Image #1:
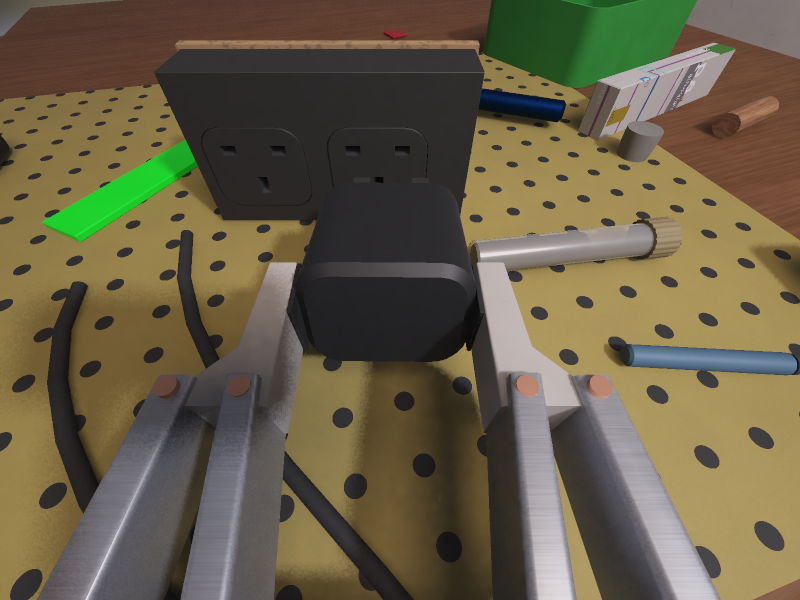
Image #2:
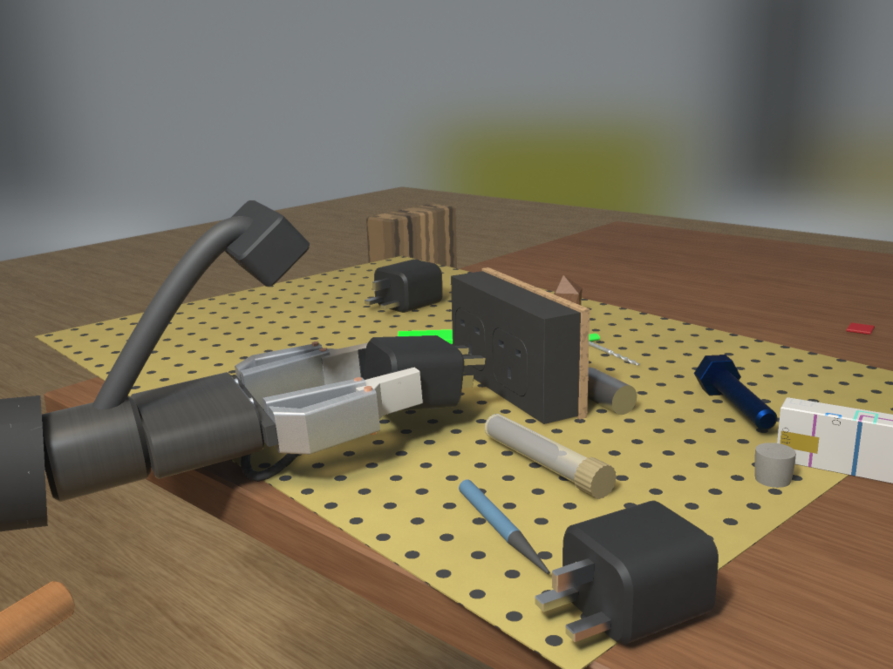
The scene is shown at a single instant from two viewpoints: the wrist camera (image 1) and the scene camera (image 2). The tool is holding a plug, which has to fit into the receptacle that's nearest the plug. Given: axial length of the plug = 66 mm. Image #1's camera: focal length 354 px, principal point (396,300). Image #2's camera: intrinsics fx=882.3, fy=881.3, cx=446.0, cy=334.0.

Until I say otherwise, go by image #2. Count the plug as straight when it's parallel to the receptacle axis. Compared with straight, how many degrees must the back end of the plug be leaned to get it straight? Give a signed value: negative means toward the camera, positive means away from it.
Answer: +2°

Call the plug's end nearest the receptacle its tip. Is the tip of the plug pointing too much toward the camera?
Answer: No
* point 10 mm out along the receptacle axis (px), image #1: (377,182)

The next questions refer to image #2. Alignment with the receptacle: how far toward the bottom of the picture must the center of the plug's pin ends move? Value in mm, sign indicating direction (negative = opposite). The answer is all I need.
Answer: 0
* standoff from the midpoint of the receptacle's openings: 30 mm
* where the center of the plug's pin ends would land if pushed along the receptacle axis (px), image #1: (392,164)
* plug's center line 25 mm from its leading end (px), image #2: (438,370)
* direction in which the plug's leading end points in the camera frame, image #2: [0.89, -0.03, 0.45]
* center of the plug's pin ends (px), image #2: (473,368)
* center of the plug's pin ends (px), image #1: (391,204)
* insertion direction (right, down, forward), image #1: [0.00, -0.78, 0.63]
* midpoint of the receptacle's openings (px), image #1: (378,170)

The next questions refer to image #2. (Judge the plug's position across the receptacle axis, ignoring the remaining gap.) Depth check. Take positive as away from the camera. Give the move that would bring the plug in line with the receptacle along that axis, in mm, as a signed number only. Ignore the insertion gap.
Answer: +7
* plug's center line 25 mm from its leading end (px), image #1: (389,239)
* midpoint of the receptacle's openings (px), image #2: (509,361)
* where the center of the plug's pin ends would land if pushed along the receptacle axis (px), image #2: (514,360)
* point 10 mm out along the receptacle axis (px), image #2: (496,364)

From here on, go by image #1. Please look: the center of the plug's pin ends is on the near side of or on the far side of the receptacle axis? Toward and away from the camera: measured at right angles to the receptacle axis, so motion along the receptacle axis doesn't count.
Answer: near side

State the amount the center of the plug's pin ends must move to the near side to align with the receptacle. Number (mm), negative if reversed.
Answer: -3
